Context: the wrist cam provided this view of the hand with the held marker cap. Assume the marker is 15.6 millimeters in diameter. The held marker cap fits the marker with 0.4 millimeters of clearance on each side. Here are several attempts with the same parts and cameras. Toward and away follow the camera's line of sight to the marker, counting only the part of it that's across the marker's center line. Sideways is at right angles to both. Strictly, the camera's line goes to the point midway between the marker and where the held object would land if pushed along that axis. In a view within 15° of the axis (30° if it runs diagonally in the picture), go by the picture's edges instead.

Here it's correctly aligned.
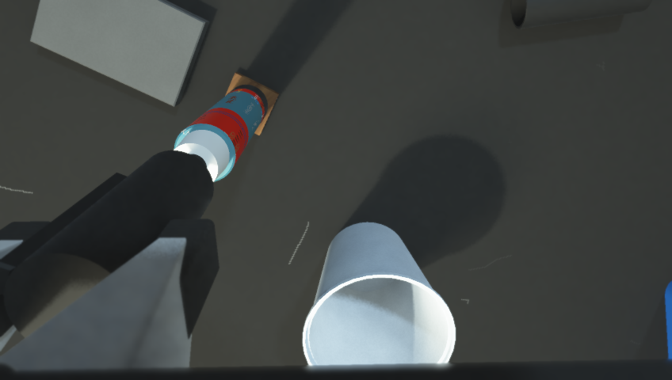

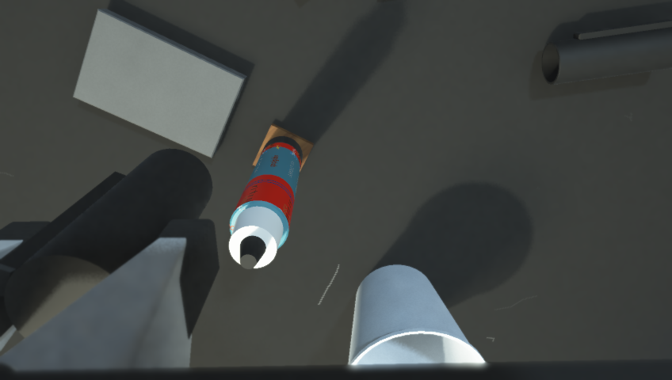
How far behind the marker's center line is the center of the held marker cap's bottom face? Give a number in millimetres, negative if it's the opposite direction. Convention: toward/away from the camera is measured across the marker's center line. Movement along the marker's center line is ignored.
-12.6
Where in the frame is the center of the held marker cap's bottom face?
(175, 183)

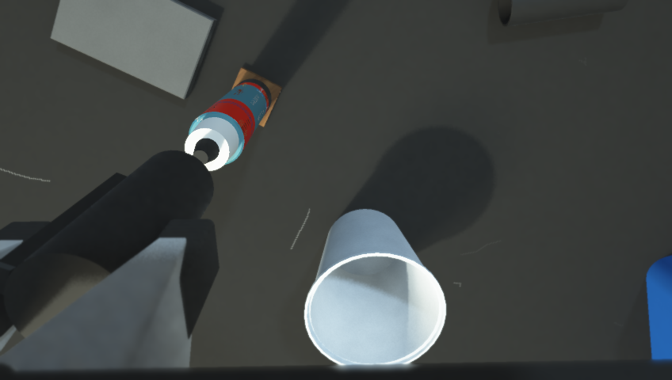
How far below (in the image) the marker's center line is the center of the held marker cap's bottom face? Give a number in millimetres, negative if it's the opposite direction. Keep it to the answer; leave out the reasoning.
0.3
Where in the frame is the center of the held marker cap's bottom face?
(177, 185)

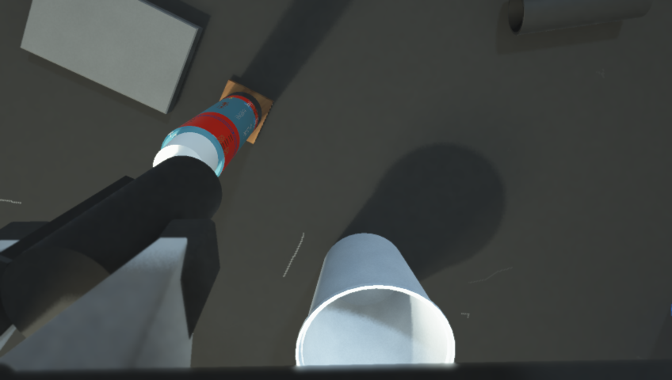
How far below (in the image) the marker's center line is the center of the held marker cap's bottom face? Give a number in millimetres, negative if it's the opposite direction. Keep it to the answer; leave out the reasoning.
2.8
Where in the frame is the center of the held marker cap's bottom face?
(186, 190)

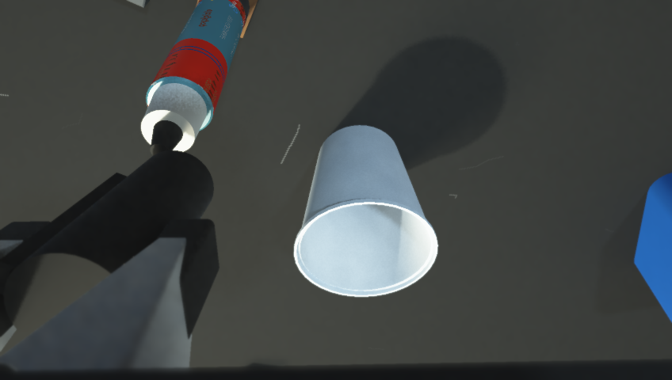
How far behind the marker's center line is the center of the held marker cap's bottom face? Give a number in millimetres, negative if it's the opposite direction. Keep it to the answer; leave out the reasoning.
3.4
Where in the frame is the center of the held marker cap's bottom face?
(177, 185)

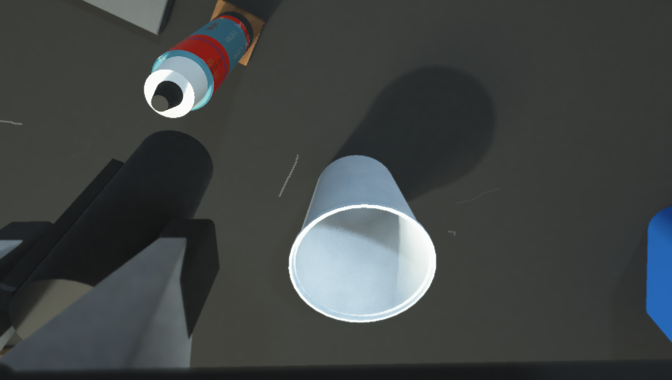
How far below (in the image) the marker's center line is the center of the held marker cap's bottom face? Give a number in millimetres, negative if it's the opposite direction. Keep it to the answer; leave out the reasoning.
10.7
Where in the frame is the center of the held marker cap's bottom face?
(175, 164)

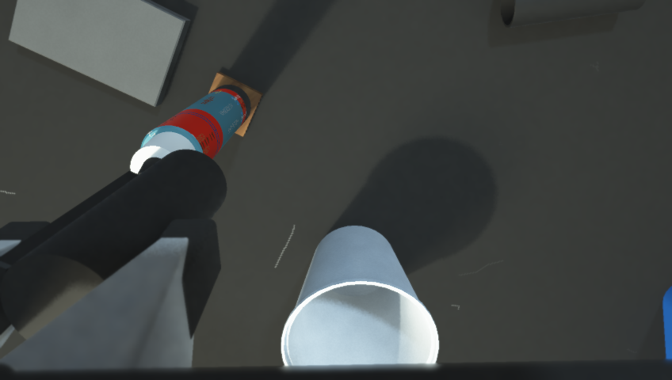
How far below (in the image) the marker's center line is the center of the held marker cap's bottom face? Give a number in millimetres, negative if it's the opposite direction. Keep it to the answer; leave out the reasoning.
0.2
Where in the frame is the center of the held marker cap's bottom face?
(191, 184)

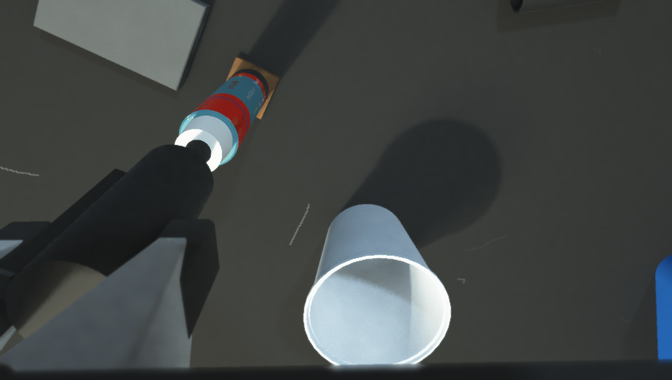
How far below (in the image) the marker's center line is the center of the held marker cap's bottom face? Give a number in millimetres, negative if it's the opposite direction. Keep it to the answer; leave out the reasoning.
0.0
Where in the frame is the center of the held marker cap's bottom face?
(176, 178)
